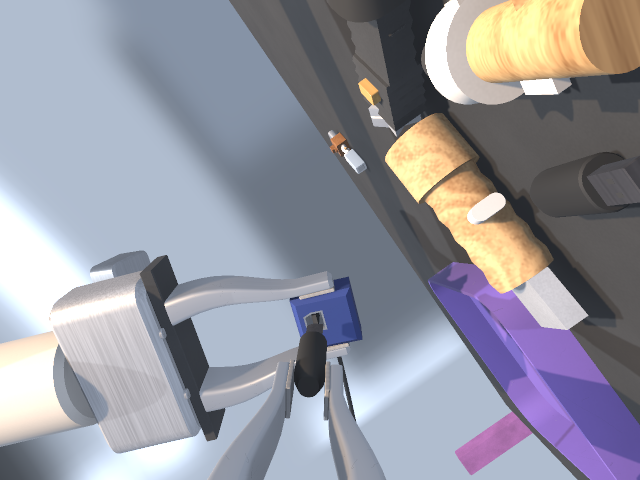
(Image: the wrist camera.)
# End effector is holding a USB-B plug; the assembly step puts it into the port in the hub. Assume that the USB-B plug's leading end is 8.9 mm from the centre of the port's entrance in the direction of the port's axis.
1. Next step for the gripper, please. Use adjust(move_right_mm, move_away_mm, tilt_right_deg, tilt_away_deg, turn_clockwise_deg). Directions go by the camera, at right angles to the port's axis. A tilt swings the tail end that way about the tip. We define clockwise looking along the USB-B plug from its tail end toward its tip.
adjust(-0.4, 0.1, 1, 1, -17)
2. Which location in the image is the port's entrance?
[315, 321]
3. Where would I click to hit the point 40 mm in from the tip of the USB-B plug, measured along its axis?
[308, 384]
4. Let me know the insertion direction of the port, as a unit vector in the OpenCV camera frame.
[0.03, -0.29, 0.96]
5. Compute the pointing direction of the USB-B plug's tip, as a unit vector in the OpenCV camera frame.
[0.04, -0.28, 0.96]
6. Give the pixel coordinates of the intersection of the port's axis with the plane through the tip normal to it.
[314, 331]
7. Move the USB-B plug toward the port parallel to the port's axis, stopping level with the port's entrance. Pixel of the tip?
[315, 321]
